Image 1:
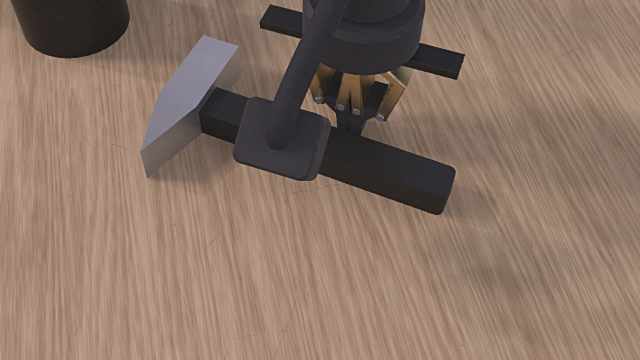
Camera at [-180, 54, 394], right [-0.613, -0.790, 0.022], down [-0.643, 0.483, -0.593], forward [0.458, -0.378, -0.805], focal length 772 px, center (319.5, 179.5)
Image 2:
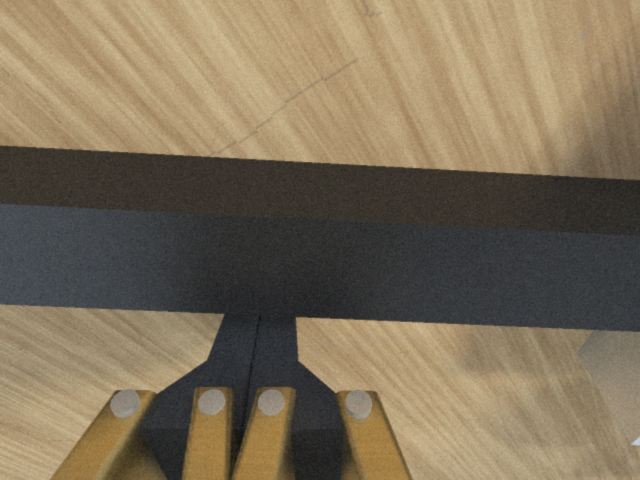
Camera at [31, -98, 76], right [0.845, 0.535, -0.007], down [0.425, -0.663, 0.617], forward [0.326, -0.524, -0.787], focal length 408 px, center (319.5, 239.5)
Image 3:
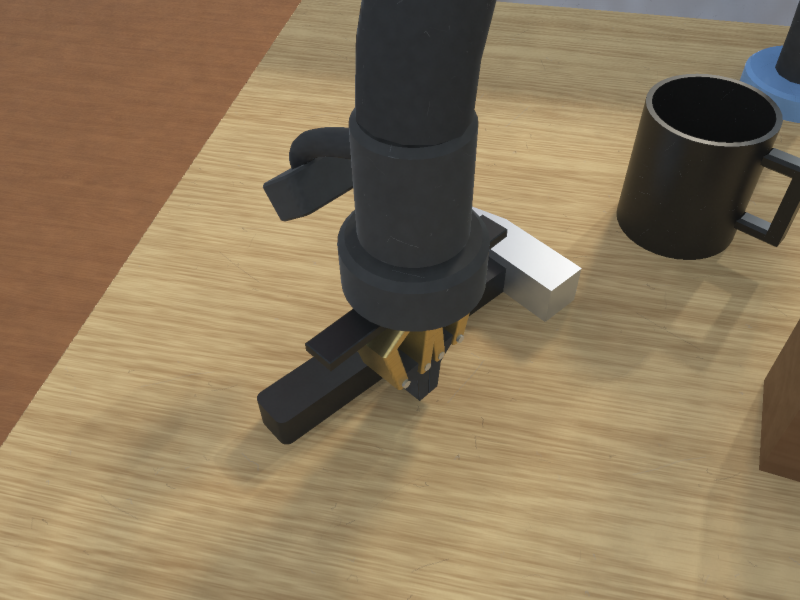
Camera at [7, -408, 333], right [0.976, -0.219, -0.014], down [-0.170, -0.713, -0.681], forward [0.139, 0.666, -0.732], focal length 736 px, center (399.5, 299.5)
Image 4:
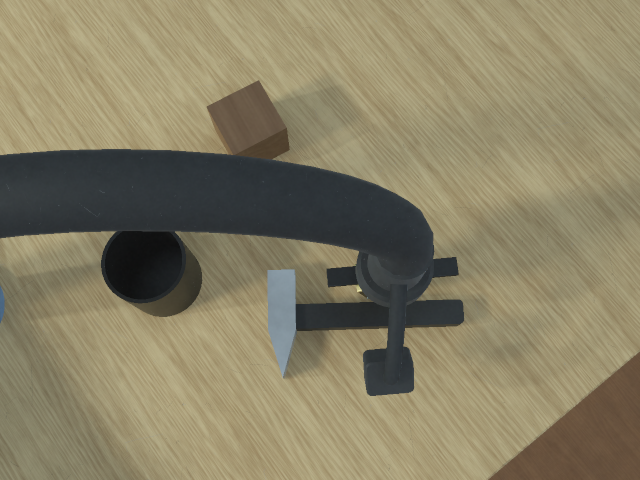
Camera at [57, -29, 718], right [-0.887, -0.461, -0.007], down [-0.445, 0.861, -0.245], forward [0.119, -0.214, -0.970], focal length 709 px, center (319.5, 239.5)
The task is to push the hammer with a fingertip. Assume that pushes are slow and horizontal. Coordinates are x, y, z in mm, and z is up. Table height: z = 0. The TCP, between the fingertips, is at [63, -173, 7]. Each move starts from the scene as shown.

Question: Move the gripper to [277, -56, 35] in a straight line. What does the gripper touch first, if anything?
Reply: The hammer

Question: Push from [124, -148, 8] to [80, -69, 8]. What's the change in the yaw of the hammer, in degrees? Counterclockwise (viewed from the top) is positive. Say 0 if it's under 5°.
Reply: -66

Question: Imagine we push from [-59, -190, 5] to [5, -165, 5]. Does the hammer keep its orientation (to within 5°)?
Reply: Yes

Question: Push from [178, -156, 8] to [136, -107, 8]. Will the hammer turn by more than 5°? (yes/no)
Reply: no

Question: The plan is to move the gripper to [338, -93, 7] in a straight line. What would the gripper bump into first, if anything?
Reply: The hammer
